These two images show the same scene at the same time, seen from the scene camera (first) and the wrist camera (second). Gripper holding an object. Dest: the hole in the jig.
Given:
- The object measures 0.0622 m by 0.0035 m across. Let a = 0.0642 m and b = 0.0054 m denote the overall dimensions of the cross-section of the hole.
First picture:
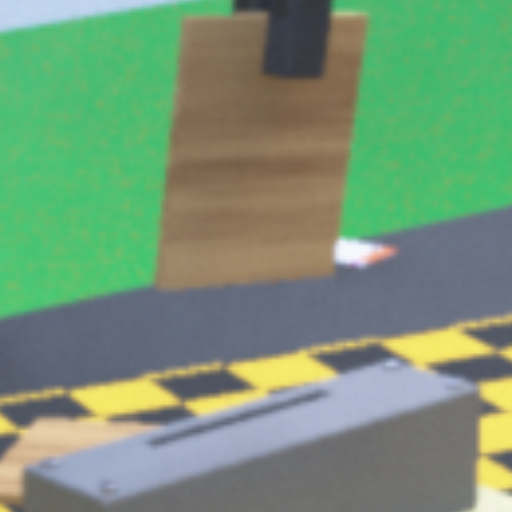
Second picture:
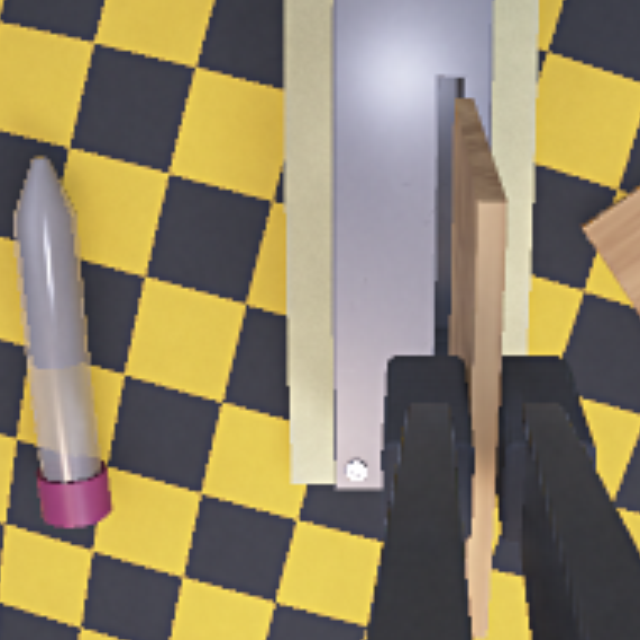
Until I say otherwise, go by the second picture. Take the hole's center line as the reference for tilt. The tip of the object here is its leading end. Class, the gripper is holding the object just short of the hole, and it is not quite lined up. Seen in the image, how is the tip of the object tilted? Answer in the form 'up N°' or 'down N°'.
up 8°
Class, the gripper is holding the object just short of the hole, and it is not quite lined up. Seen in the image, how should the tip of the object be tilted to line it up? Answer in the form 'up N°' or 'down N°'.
down 8°
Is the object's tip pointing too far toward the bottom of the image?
No
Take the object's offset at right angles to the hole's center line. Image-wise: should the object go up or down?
Up
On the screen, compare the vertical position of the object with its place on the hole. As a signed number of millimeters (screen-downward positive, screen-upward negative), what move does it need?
-2.4 mm
